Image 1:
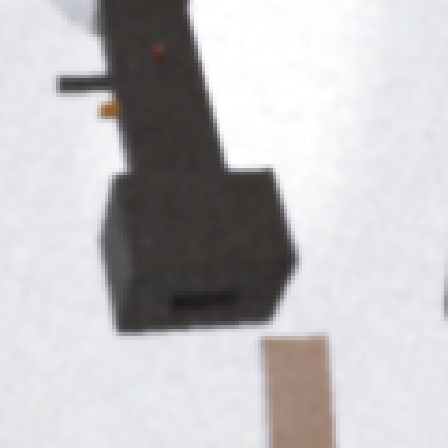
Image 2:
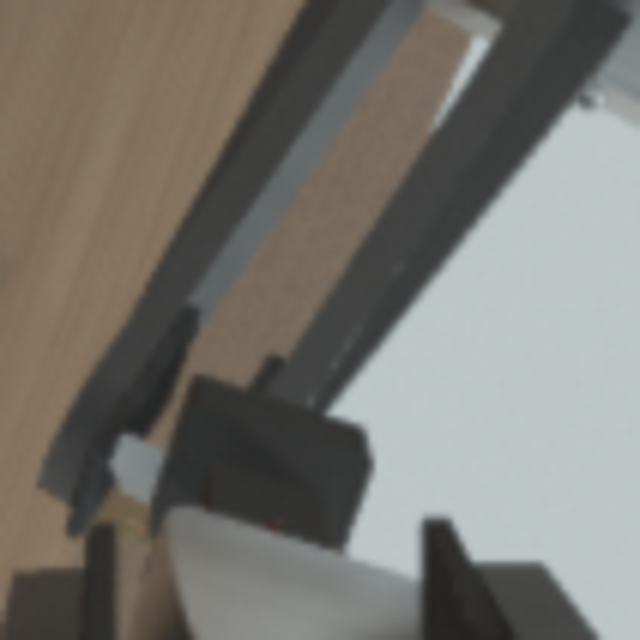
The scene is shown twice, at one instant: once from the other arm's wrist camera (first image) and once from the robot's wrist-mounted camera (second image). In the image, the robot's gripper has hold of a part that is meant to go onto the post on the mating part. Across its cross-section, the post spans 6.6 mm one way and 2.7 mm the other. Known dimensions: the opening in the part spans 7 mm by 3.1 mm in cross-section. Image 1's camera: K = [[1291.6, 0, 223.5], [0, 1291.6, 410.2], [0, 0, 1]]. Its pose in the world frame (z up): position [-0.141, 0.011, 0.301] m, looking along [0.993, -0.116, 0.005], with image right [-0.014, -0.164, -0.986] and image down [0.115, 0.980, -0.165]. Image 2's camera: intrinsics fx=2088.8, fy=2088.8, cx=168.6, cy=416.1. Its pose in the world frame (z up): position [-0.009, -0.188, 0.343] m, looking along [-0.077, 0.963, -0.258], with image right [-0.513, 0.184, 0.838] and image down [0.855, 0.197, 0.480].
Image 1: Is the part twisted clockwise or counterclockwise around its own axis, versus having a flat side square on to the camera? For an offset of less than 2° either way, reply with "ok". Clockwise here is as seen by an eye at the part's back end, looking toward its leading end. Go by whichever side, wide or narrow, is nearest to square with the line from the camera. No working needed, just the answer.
Counterclockwise
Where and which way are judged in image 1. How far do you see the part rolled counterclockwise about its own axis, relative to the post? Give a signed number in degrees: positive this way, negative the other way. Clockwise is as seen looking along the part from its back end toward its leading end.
4
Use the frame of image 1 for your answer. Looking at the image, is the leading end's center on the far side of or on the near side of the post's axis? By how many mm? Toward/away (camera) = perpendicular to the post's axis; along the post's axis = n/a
Near side, 4.8 mm
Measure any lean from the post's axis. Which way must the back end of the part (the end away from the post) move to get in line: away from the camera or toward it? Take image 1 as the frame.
Toward it
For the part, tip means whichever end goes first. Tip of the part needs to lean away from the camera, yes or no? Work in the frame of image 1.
Yes
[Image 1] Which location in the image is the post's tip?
(292, 338)
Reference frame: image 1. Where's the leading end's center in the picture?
(206, 300)
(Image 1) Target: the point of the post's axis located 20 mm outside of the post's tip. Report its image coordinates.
(277, 137)
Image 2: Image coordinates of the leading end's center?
(259, 463)
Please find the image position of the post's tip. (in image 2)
(151, 461)
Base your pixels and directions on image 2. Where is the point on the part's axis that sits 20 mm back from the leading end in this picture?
(261, 533)
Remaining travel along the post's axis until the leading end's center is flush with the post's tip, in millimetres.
3.3 mm
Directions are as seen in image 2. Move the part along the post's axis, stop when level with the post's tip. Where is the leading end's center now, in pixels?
(257, 465)
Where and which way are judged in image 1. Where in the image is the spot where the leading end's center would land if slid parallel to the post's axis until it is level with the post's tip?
(208, 335)
